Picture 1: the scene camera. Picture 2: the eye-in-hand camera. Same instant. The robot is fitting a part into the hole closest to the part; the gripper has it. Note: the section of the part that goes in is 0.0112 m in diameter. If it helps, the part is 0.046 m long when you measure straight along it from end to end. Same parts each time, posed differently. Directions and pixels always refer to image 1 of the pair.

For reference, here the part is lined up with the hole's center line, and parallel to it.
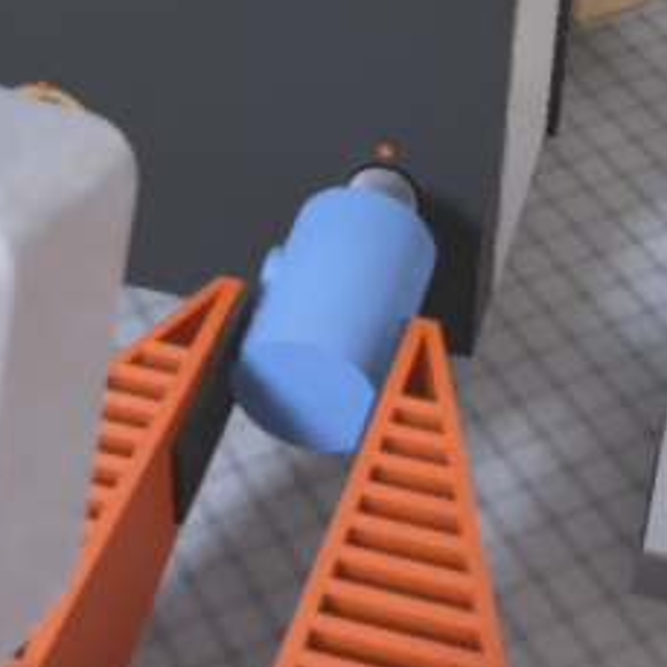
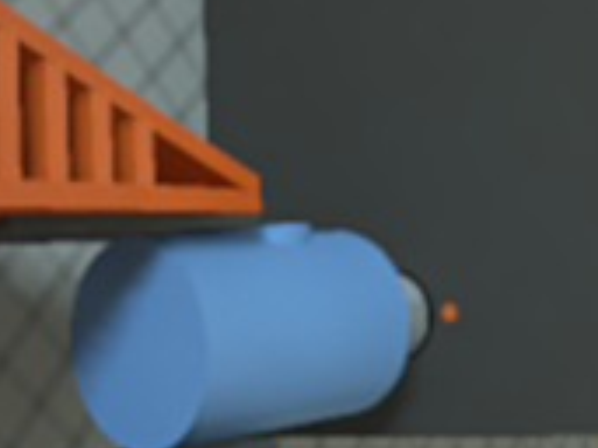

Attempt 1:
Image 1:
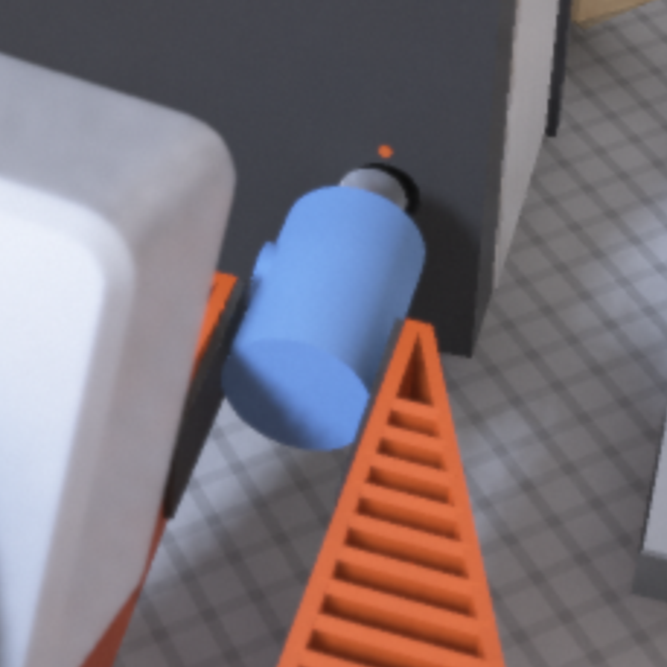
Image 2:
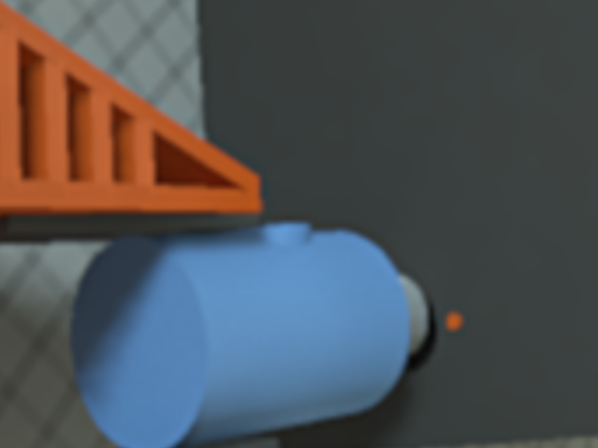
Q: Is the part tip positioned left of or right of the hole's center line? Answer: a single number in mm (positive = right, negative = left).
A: -1.6

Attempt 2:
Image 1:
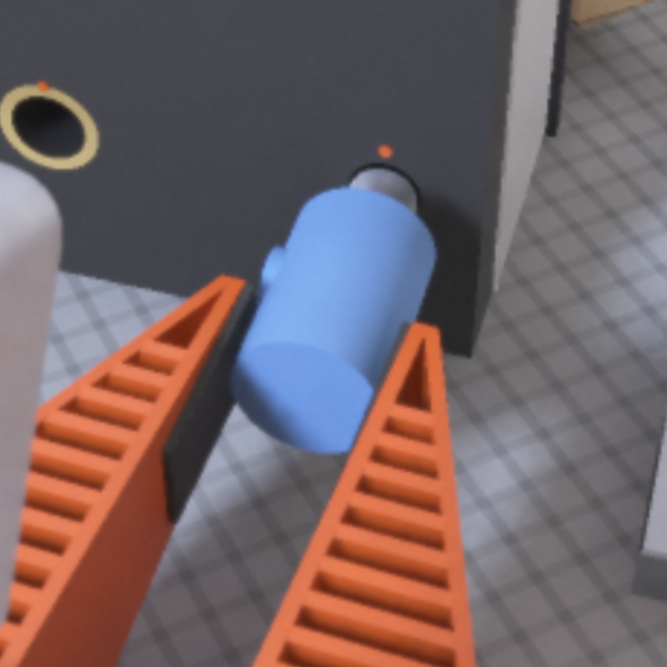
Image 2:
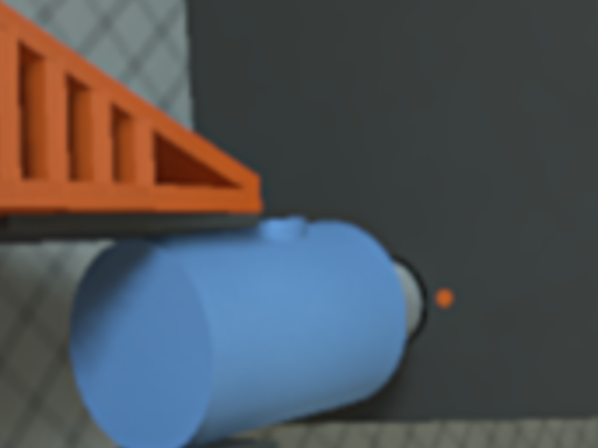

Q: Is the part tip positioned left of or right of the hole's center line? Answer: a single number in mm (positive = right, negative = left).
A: 0.1

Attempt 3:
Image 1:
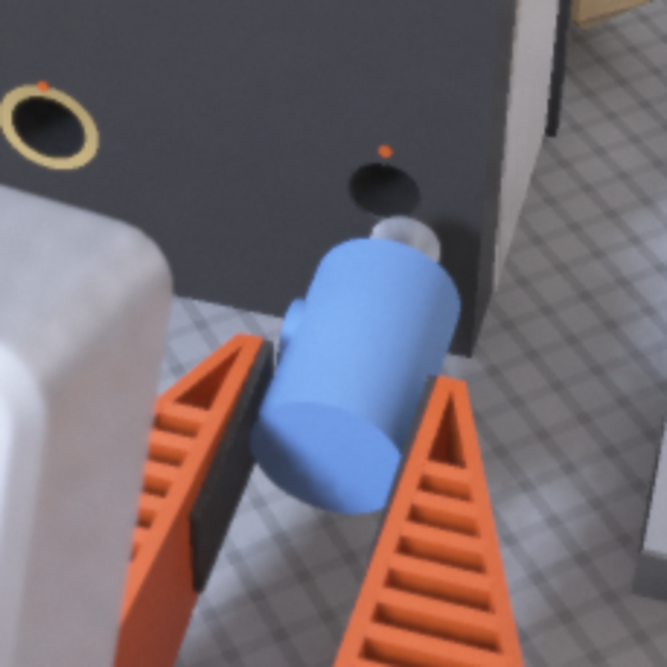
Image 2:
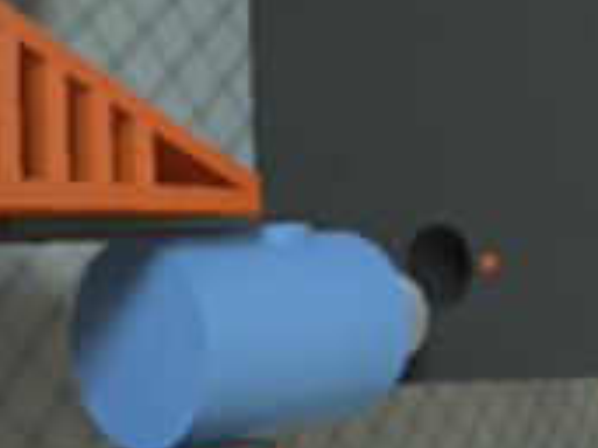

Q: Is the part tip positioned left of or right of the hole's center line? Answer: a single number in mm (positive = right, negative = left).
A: 6.1

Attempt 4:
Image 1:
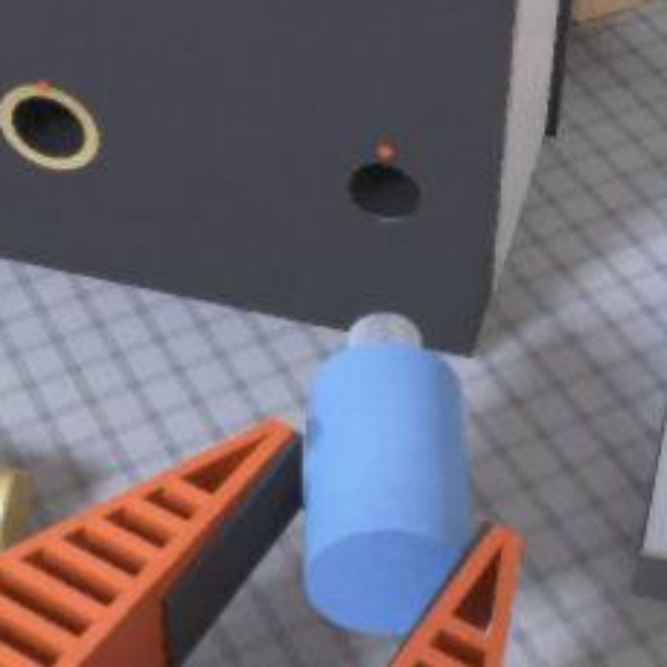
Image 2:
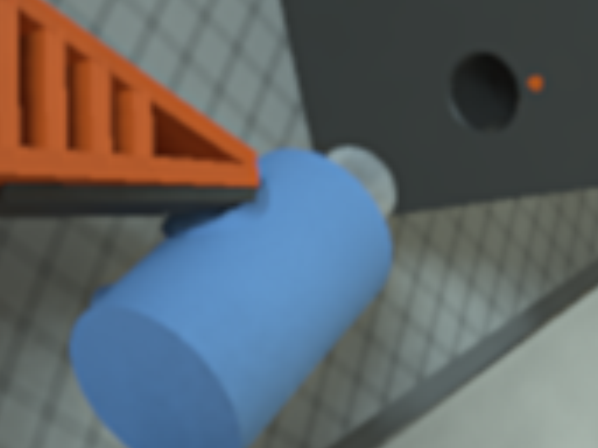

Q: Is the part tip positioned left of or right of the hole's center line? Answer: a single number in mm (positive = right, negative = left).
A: 7.9
